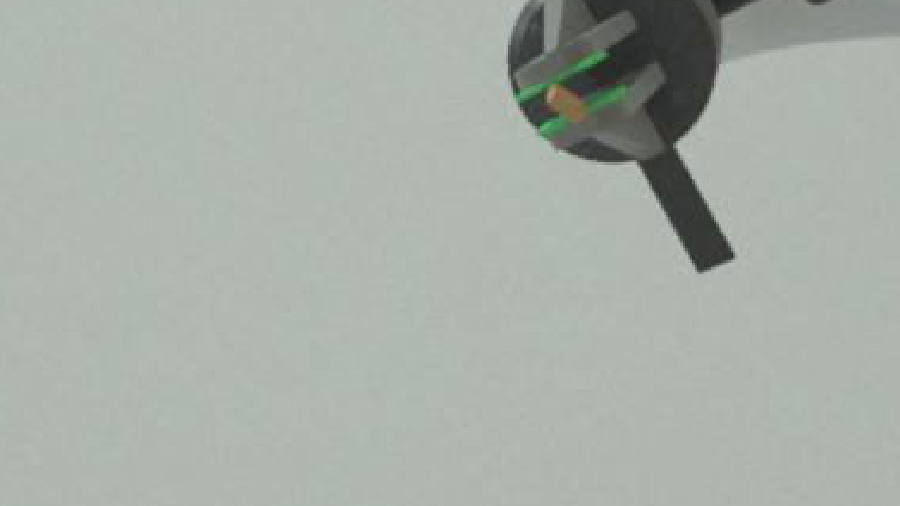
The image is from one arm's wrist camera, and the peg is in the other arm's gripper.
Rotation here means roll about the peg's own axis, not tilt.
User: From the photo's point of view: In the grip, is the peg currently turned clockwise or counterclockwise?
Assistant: counterclockwise
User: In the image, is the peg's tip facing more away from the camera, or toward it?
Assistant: toward
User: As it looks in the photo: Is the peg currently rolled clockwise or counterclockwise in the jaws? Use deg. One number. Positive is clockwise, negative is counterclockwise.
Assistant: -26
